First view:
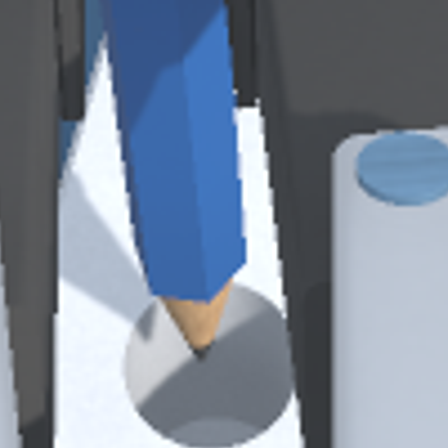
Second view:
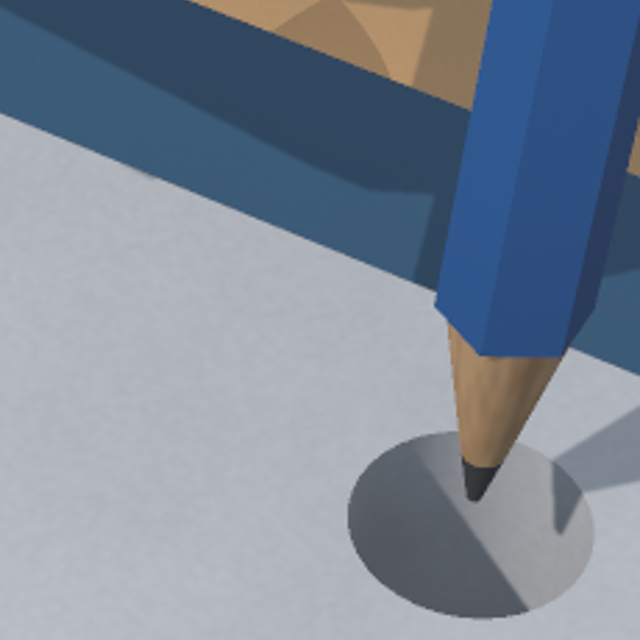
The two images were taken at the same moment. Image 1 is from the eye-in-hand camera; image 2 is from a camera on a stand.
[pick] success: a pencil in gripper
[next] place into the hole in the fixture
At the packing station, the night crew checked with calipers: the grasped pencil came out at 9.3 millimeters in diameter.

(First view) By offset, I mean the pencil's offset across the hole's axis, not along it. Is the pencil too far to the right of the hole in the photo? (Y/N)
N
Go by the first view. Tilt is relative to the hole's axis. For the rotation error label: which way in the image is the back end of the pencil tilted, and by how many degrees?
Left, 2°
